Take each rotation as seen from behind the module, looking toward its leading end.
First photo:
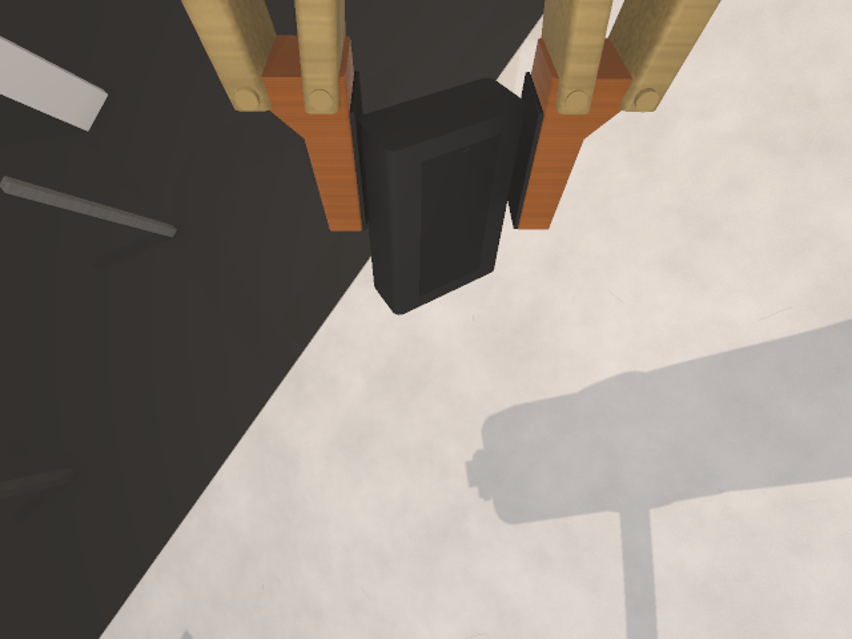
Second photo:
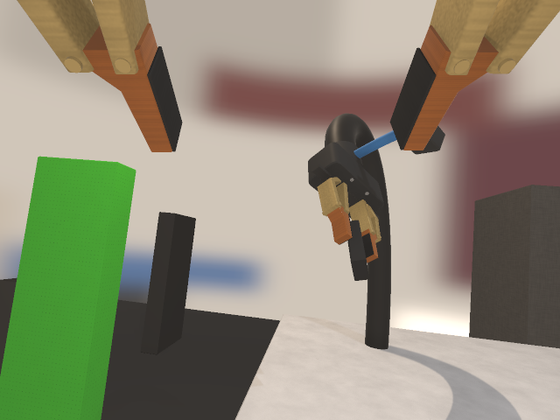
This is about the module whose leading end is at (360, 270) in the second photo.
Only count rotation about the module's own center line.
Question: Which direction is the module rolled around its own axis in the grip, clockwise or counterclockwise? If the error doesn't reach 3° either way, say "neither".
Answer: counterclockwise
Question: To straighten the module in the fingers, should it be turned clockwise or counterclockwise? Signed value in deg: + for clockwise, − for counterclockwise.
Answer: 30
